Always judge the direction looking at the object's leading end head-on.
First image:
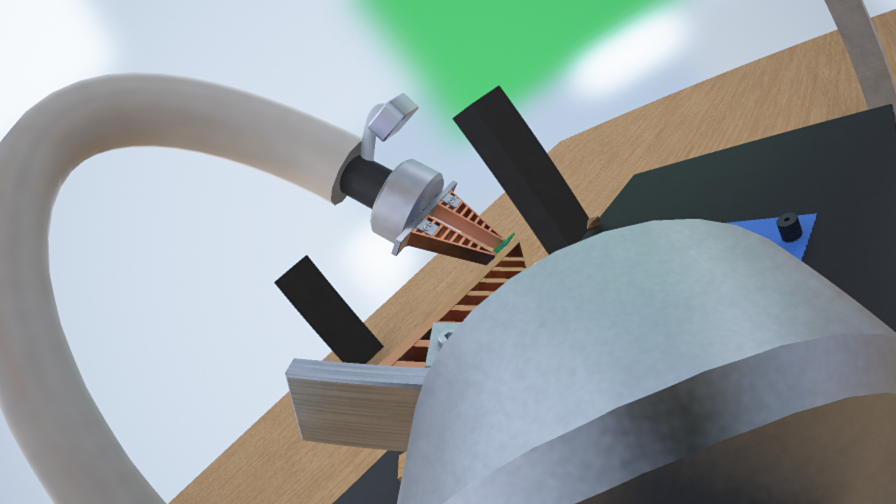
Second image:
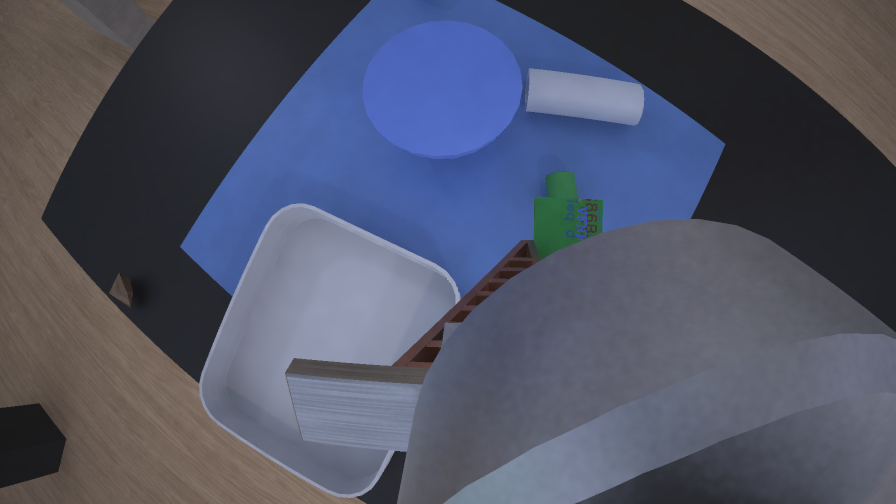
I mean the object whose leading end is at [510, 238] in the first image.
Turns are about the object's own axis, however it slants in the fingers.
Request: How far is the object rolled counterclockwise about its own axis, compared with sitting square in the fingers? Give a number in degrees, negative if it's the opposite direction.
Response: -4
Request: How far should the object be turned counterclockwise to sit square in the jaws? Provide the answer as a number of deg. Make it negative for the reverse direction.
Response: +4
